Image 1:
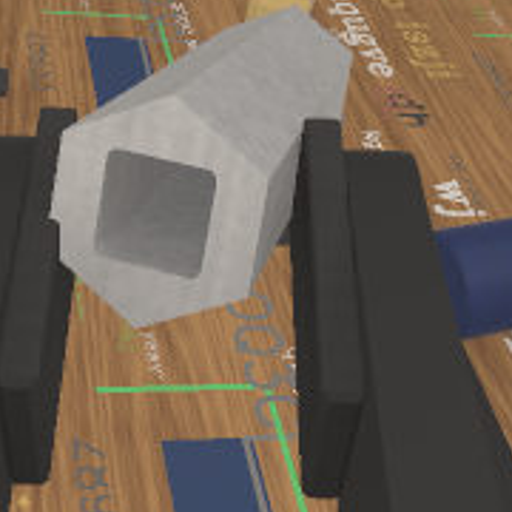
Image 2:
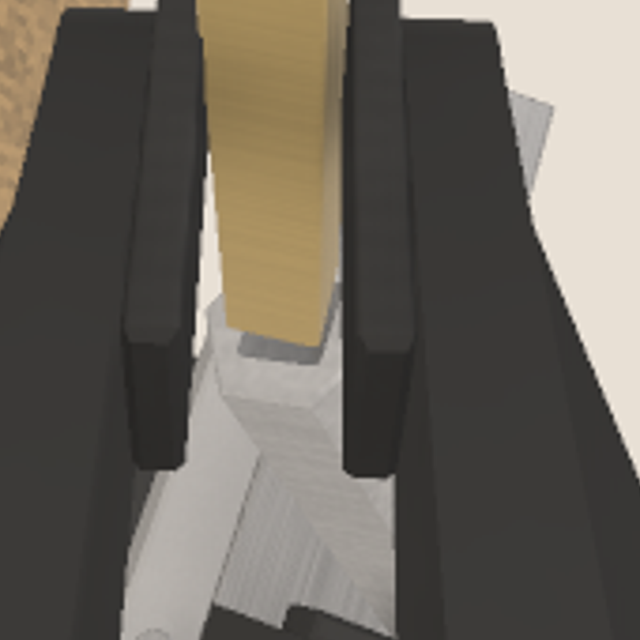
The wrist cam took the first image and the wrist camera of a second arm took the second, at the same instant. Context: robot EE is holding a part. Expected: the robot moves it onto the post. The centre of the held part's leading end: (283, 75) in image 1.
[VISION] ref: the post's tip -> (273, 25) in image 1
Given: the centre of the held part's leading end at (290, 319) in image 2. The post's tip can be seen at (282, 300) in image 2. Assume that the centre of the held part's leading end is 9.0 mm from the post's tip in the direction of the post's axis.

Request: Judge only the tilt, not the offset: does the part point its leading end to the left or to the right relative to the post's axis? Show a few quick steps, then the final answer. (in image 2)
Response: Leading end at (290, 319)
20 mm back along its center line: (372, 451)
If it were straight, that would be at (291, 418)
The difference has a component of 78.7 px to the right
At about 12.23 px/mm, that's 78.7 / 12.23 = 6.4 mm
Its tail end leans asin(6.4 / 20) = 19° that way, so its leading end points to the left
=> left
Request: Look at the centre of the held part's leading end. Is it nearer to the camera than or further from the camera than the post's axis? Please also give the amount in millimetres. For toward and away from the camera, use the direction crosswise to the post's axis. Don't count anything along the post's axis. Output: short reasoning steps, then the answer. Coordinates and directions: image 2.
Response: Image 2: leading end at (290, 319), post at (282, 300)
Image 1: leading end at (283, 75), post at (273, 25)
Let g be the gap along the axis, d the offset away from image 2's camera, and s the offset to the right in image 2
s ≈ 0.5 mm
In image 2 it looks 1.3 mm out along the axis: 0.4 g - 0.91 d + 0.01 s = 1.3
In image 1 it looks 4.4 mm out along the axis: 0.5 g + 0.12 d - 0.86 s = 4.4
Solving: g = 9.0 mm, d = 2.6 mm
=> further, 2.6 mm
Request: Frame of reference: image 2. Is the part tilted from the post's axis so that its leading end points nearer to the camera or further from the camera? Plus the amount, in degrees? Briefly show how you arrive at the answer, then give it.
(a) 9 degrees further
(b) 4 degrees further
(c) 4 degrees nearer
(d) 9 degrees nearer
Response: Leading end at (290, 319)
20 mm back along its center line: (372, 451)
If it were straight, that would be at (291, 418)
The difference has a component of 39.7 px nearer to the camera
At about 12.34 px/mm, that's 39.7 / 12.34 = 3.2 mm
Its tail end leans asin(3.2 / 20) = 9° that way, so its leading end points further from the camera
=> a
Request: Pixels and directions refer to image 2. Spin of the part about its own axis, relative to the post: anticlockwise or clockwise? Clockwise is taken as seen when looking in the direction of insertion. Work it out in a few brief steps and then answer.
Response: Across its leading end, its midline runs from (263, 399) to (315, 244)
Matched to the post, that would run from (268, 400) to (310, 244)
So it's rolled about 4° anticlockwise
=> anticlockwise
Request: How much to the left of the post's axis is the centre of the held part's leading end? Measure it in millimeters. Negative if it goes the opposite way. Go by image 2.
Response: -0.5
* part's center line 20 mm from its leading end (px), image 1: (244, 117)
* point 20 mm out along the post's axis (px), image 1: (236, 129)
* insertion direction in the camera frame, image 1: [0.24, -0.47, 0.85]
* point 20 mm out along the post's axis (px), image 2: (285, 409)
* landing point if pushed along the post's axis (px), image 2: (289, 264)
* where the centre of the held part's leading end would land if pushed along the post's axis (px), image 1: (297, 31)
